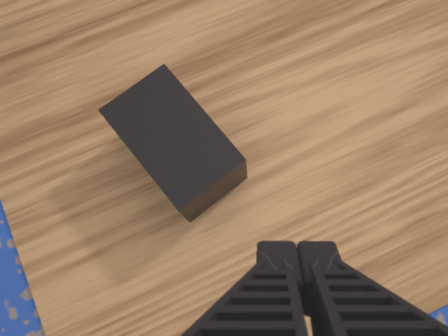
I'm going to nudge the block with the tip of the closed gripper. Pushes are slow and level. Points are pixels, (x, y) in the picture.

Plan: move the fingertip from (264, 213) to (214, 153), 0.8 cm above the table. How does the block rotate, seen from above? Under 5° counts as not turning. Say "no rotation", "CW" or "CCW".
CCW
